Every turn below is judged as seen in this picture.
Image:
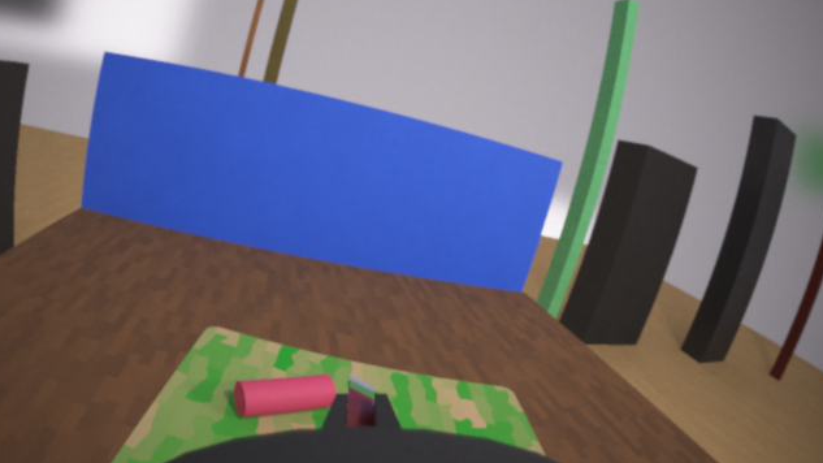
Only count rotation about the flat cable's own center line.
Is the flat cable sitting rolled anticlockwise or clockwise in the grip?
Clockwise
